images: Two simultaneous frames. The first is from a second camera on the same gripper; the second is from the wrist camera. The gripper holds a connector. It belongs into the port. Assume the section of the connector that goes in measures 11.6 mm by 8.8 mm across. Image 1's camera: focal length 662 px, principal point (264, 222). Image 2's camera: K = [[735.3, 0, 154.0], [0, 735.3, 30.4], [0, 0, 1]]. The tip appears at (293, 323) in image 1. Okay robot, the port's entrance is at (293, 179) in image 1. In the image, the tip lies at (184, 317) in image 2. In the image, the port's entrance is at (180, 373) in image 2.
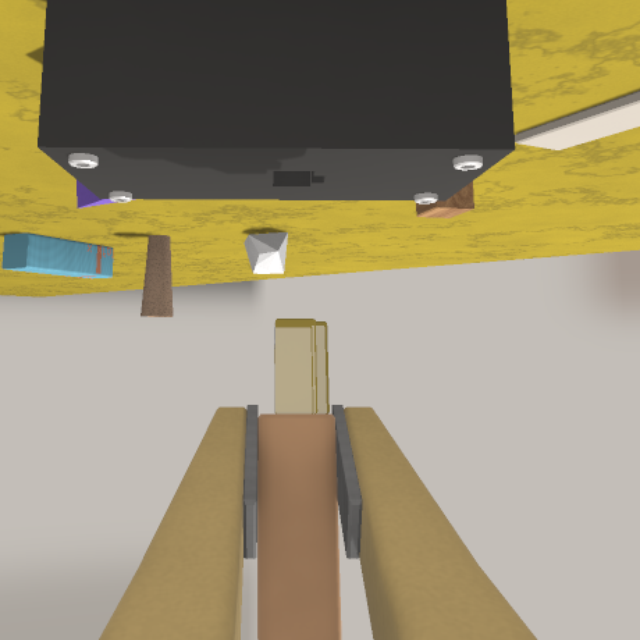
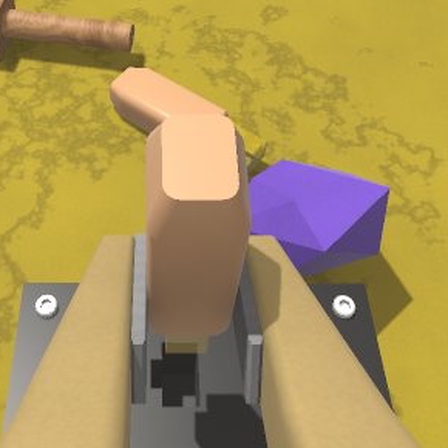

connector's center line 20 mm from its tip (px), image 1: (295, 445)
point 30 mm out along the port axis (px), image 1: (293, 347)
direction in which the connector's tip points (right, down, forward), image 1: [0.00, -0.96, 0.28]
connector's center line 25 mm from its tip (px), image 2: (190, 255)
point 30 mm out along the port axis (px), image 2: (185, 297)
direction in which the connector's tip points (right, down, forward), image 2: [0.00, 0.65, 0.76]
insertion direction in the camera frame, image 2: [-0.01, 0.74, 0.68]
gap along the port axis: 25.8 mm
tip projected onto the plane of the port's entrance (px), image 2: (180, 381)
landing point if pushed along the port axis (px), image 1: (293, 177)
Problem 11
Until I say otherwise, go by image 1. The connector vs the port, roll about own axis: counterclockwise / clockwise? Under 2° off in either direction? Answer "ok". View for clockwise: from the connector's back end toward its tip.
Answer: ok
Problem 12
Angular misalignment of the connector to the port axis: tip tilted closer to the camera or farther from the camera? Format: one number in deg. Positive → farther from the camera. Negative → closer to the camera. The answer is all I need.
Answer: 6.8
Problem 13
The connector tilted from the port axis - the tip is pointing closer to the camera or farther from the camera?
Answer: farther
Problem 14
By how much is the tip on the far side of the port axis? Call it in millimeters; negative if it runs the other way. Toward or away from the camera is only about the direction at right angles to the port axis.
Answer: -1.4
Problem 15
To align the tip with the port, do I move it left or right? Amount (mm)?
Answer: 0.1 mm left
